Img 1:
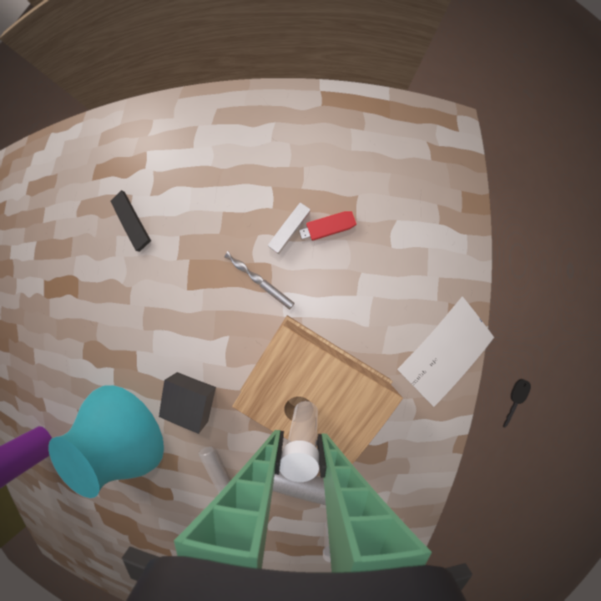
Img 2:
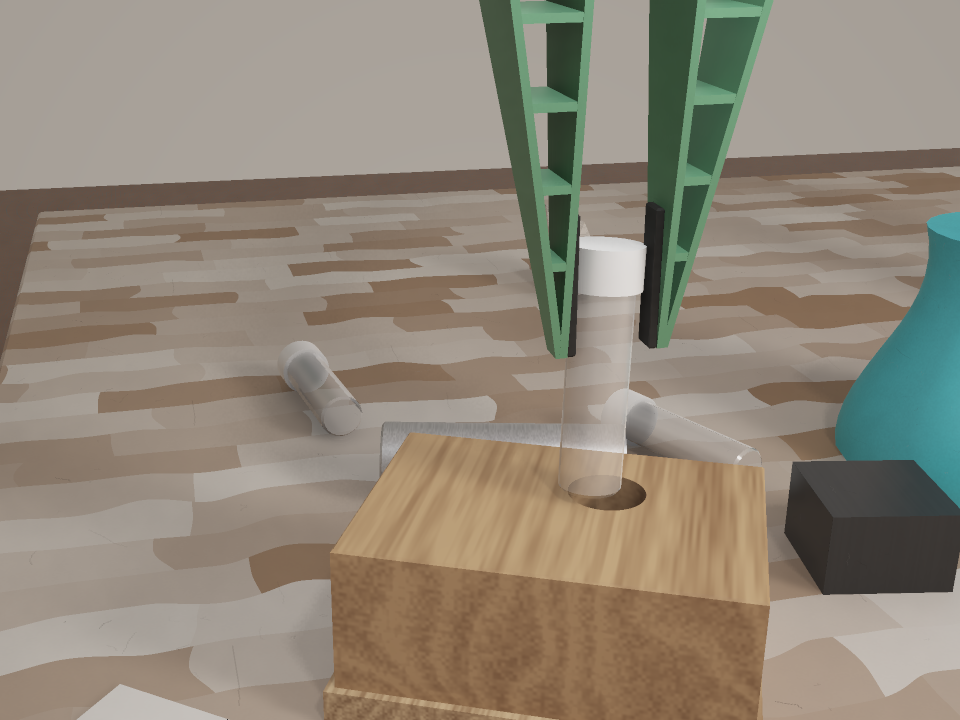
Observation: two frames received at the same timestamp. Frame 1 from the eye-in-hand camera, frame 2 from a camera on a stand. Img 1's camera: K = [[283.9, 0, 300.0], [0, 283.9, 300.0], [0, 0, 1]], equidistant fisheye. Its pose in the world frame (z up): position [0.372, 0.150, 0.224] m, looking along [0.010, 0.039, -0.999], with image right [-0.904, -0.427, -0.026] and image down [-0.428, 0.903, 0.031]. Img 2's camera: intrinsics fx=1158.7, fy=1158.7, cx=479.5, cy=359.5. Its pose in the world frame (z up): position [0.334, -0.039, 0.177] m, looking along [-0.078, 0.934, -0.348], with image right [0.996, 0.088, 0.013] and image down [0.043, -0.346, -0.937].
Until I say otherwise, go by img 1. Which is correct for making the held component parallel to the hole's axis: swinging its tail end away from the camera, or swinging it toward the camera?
Toward
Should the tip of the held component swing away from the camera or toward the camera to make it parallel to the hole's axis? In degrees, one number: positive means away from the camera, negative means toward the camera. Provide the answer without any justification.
4
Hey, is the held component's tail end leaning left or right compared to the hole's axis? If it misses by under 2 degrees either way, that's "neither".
Left
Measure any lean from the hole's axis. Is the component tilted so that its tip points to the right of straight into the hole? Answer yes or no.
yes
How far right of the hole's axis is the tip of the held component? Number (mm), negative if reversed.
5.1
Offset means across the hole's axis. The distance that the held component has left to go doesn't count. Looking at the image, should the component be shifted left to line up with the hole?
Yes
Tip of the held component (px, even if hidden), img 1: (306, 411)
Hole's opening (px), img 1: (298, 409)
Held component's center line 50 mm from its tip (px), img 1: (300, 454)
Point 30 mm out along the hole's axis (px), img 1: (297, 430)
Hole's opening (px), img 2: (606, 492)
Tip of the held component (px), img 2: (589, 487)
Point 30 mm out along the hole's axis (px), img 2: (613, 380)
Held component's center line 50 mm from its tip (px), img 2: (603, 290)
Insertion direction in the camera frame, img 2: [-0.01, 0.94, 0.35]
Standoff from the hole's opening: 2.2 mm
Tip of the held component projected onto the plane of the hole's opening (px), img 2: (588, 495)
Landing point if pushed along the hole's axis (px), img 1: (306, 409)
